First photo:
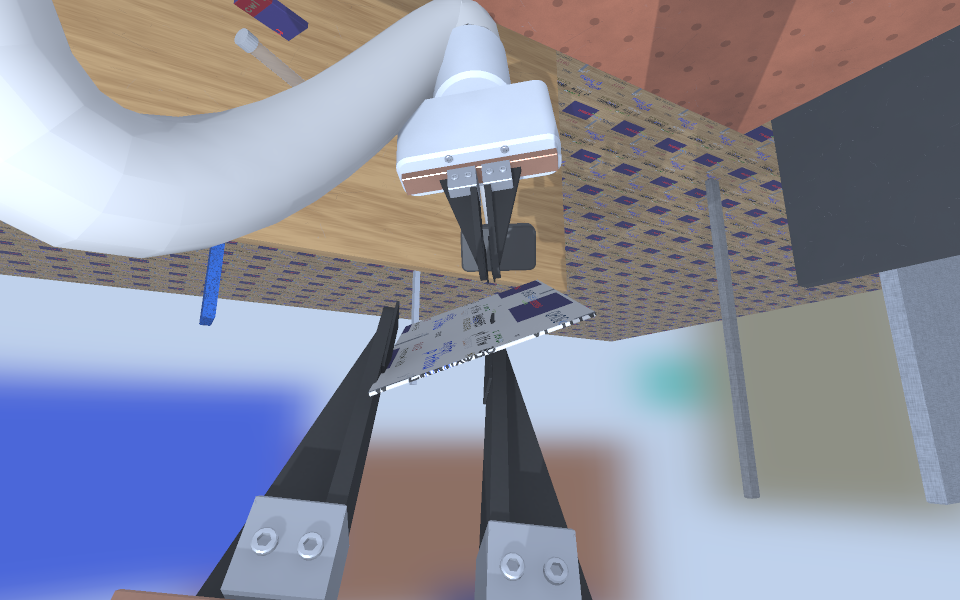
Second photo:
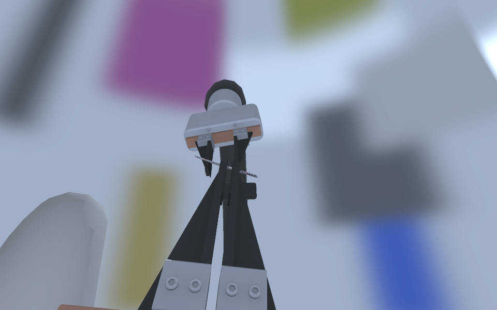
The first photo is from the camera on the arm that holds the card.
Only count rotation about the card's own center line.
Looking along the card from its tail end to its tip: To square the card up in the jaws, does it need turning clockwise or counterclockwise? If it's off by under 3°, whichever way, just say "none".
Clockwise
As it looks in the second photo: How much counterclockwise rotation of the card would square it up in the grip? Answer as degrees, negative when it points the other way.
27
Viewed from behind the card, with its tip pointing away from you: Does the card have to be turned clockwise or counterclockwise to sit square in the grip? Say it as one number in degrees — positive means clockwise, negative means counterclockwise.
27
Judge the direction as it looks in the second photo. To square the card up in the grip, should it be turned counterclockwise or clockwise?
Counterclockwise
